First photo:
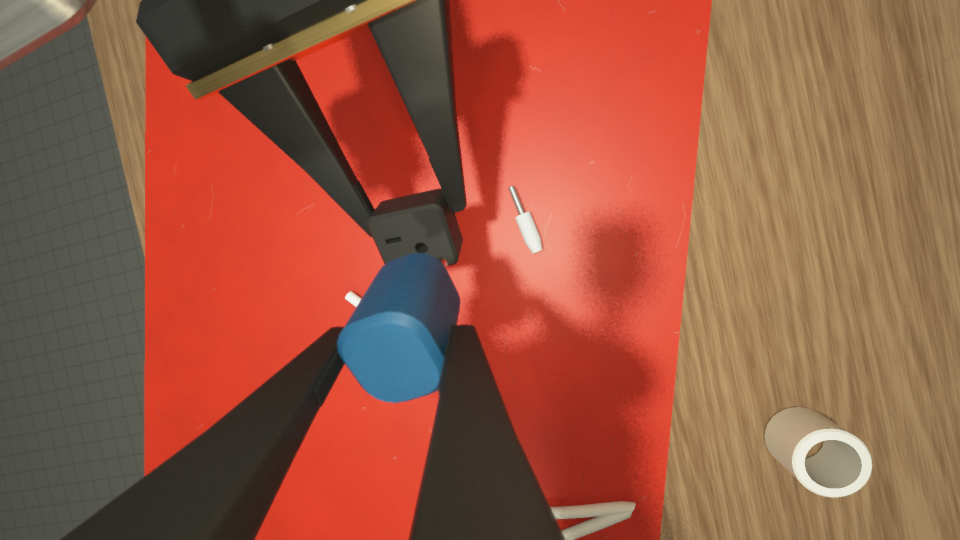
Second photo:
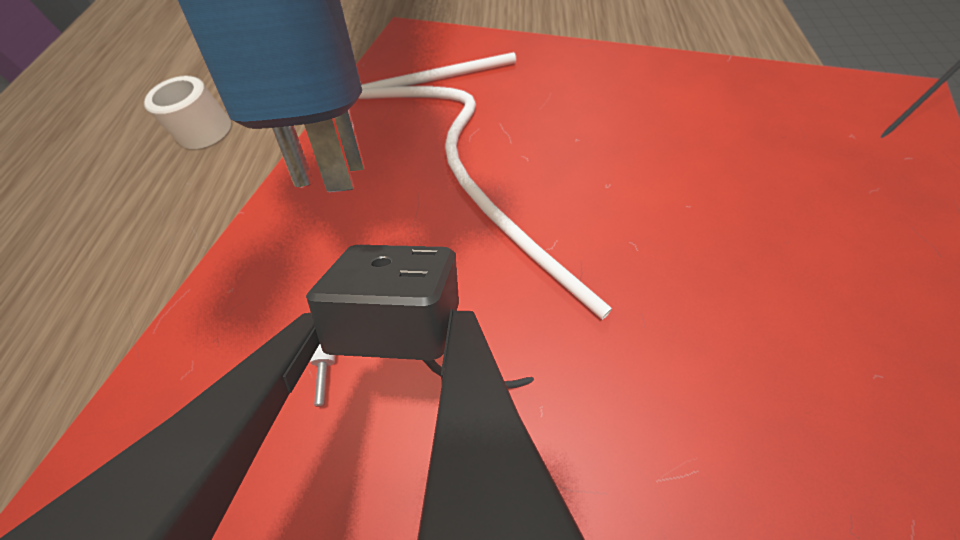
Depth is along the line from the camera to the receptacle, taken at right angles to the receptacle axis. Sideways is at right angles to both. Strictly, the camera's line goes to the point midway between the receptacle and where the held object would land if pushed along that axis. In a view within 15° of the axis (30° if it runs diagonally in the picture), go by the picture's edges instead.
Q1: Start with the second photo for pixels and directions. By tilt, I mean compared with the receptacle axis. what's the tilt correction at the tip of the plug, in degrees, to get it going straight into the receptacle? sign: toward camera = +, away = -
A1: +4°
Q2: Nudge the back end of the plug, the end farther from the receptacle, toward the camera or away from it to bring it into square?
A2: Away from it
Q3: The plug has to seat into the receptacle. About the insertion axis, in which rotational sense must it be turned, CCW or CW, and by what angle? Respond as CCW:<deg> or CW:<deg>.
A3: CW:8
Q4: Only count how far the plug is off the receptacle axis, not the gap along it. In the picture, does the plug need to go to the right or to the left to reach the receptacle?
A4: It needs to go to the right.
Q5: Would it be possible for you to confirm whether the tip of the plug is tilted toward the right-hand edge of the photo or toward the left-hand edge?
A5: It is tilted toward the right-hand edge.
